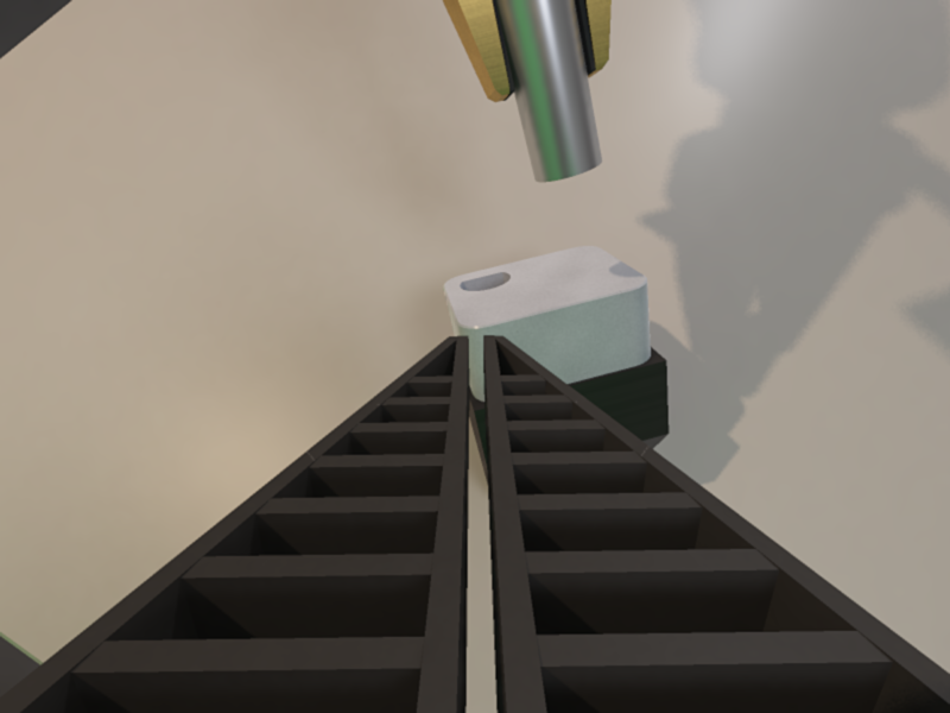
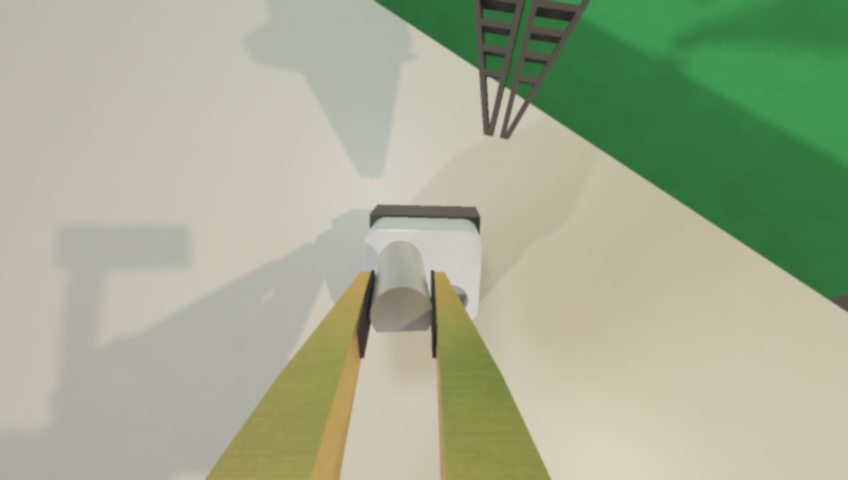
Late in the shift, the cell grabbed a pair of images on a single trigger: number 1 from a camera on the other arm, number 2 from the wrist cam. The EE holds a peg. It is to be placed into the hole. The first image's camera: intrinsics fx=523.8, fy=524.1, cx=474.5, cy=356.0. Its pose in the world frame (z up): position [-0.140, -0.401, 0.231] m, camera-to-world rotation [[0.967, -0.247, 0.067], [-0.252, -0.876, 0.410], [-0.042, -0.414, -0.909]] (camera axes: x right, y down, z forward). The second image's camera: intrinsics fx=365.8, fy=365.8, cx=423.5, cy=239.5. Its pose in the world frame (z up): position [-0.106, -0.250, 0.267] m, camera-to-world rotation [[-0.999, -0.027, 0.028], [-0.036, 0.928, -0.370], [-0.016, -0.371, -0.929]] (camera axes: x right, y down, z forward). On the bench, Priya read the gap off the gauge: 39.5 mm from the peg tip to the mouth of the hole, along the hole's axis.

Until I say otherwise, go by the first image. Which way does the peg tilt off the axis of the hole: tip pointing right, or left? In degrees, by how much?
right, 5.8°
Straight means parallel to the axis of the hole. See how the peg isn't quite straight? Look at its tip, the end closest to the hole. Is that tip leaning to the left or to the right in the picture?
Right
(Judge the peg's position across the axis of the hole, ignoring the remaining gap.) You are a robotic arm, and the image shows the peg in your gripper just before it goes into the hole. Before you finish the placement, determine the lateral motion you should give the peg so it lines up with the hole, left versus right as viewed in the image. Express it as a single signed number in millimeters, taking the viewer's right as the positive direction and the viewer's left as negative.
-32.2 mm
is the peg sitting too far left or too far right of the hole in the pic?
too far right
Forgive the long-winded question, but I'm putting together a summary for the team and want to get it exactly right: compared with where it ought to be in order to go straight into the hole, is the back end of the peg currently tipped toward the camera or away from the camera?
Toward
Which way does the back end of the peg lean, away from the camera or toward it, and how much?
Toward the camera, 1.7 degrees.
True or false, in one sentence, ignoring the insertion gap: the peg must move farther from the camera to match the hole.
True, it must move farther from the camera.
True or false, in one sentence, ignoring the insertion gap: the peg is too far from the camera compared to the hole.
False, it is not too far from the camera.
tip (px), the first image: (568, 170)
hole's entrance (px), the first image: (485, 281)
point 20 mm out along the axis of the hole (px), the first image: (475, 229)
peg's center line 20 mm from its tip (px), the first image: (552, 95)
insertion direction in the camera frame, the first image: [0.19, 0.87, 0.45]
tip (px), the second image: (400, 262)
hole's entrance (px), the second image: (450, 300)
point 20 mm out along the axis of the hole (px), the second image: (452, 318)
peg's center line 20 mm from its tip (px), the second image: (400, 279)
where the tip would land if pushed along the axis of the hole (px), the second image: (407, 236)
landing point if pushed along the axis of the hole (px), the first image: (581, 297)
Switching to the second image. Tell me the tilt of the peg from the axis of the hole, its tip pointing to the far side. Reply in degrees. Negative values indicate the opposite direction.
0.6
